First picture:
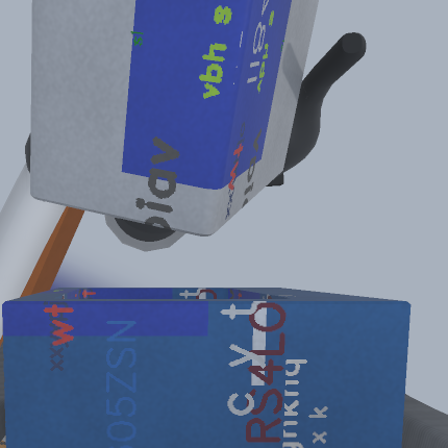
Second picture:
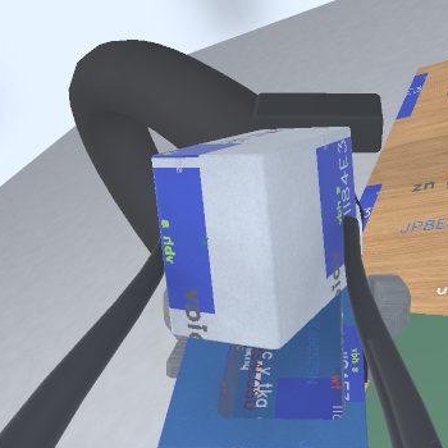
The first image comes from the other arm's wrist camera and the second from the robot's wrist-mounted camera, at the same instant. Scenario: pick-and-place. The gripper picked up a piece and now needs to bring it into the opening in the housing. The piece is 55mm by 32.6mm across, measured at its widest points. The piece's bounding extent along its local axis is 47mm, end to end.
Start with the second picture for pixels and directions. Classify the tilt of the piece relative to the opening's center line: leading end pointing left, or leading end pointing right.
right
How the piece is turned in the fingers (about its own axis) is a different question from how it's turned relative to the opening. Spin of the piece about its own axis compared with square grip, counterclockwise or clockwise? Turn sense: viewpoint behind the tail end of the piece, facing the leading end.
clockwise
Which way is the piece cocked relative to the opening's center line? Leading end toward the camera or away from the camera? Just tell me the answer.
toward
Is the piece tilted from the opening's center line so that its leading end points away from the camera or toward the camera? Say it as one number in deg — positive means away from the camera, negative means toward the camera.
-22.6
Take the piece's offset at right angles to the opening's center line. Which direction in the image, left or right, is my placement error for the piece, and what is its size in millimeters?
Left, 2.8 mm
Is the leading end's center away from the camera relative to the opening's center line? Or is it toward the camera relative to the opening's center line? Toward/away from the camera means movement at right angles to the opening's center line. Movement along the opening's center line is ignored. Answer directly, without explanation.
toward
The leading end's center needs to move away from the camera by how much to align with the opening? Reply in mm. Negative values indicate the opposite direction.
5.7
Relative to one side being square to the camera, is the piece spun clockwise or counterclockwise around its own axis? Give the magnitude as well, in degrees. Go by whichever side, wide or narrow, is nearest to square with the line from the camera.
31.4° clockwise
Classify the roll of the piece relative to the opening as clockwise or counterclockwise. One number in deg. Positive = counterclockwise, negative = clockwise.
-23.1
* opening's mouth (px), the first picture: [162, 292]
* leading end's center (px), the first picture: [172, 182]
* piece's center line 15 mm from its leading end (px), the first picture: [183, 99]
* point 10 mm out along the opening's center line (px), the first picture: [162, 238]
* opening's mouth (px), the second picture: [287, 335]
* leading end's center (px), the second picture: [276, 300]
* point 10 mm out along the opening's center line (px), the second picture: [286, 312]
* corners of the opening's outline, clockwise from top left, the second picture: [243, 272], [341, 273], [345, 419], [214, 417]
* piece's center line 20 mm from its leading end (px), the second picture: [269, 232]
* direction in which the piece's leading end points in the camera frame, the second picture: [0.08, 0.99, 0.12]
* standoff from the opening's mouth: 21.0 mm
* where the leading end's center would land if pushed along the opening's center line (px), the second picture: [278, 350]
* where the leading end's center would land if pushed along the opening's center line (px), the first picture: [171, 291]
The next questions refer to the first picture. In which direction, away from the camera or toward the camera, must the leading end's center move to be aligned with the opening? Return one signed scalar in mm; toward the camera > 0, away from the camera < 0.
6.1
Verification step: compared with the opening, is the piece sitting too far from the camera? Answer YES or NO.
YES
